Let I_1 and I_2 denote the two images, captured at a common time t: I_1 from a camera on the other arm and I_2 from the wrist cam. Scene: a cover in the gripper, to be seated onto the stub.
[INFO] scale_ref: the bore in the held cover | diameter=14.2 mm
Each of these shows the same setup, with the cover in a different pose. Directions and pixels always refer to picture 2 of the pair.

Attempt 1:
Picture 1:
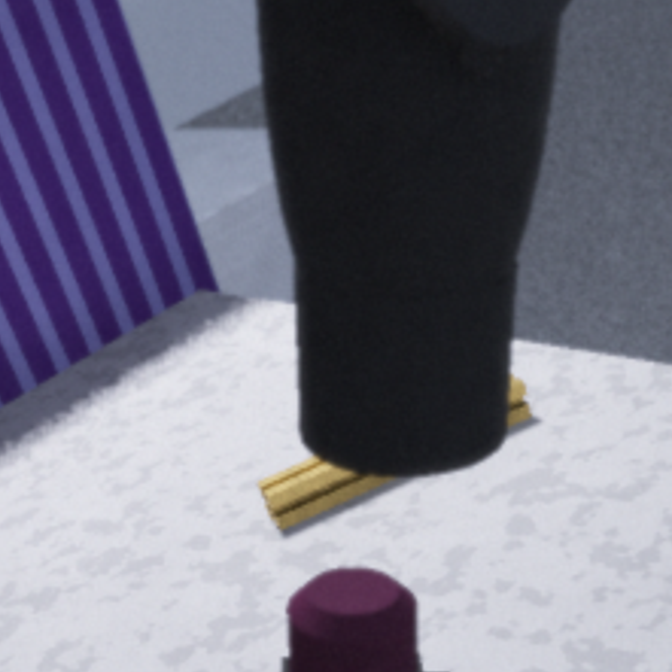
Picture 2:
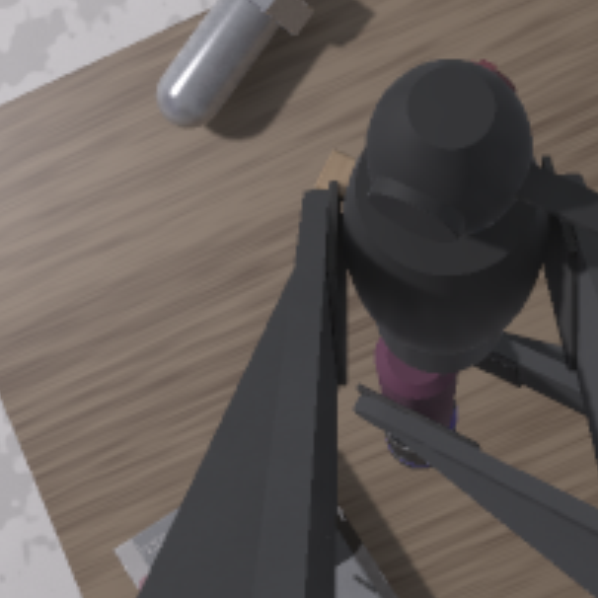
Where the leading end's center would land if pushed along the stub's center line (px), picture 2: [439, 332]

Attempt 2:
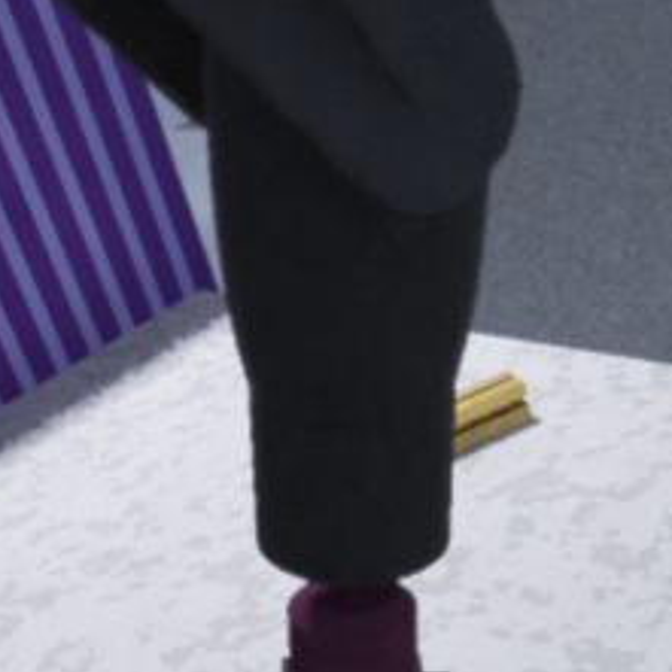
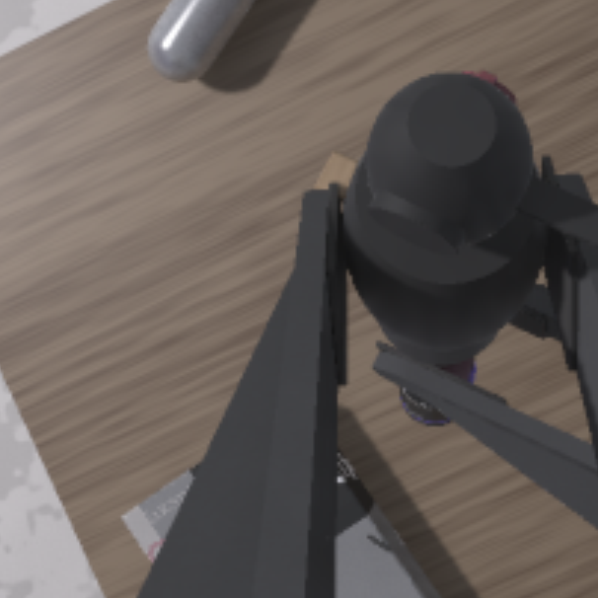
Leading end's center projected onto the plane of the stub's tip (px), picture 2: [440, 306]

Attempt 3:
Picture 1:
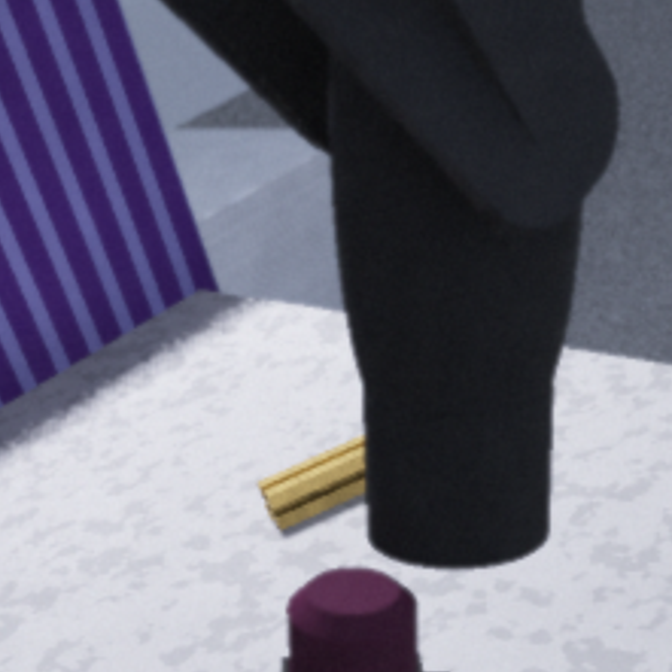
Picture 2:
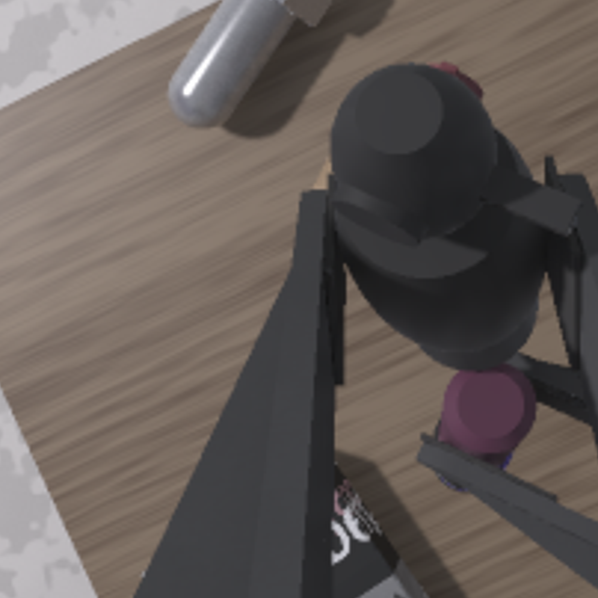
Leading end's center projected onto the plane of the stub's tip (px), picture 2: [471, 306]

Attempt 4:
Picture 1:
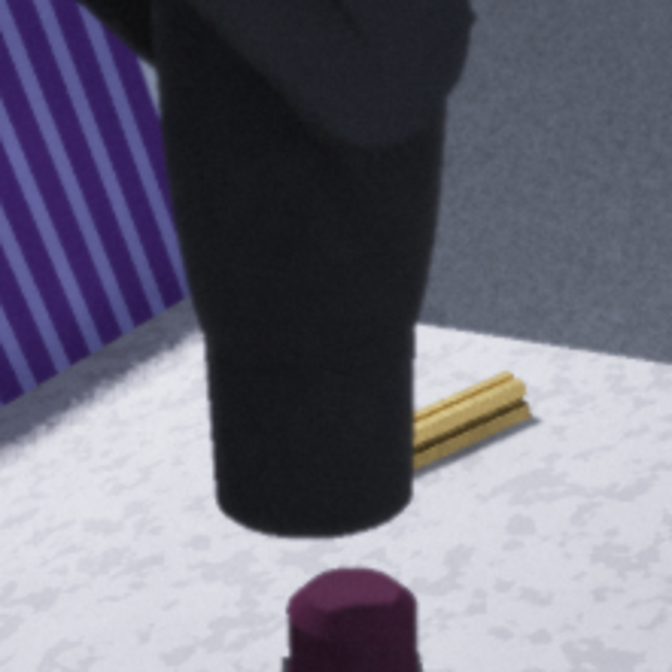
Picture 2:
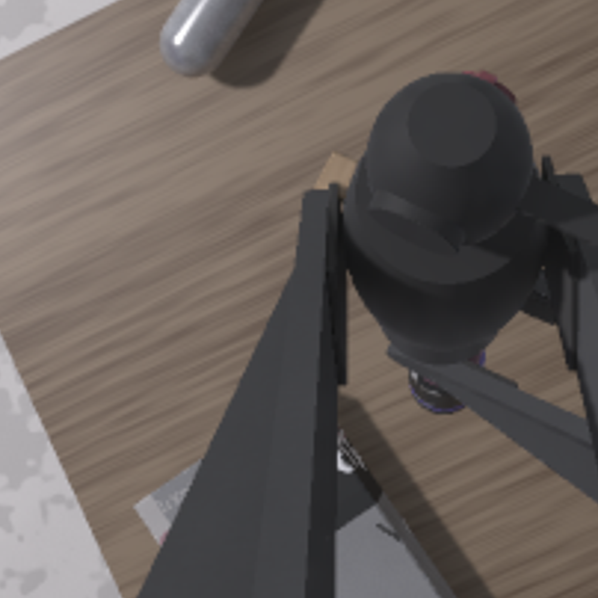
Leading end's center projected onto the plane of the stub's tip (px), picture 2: [439, 312]

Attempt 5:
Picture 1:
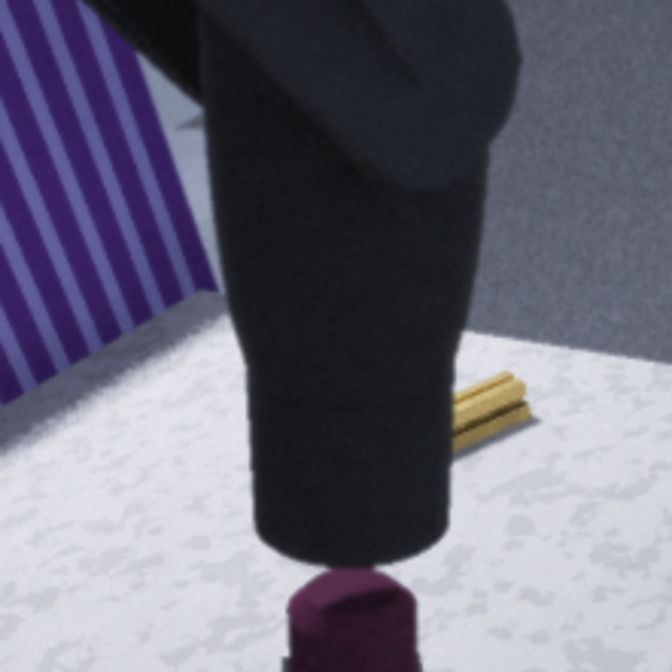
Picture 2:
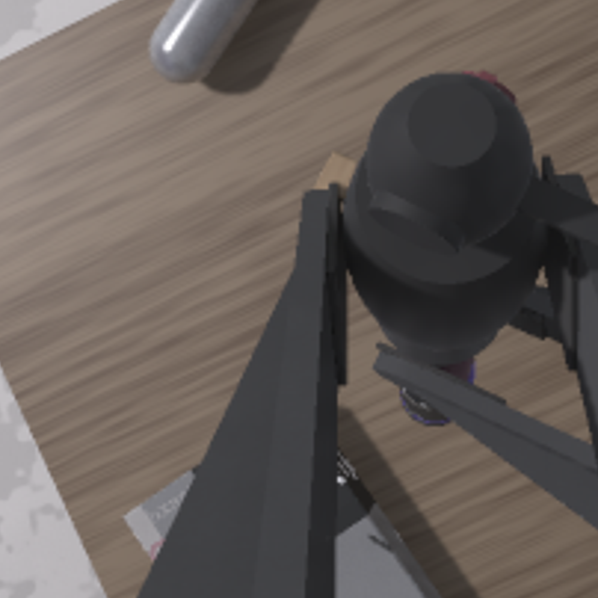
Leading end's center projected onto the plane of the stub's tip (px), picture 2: [440, 308]
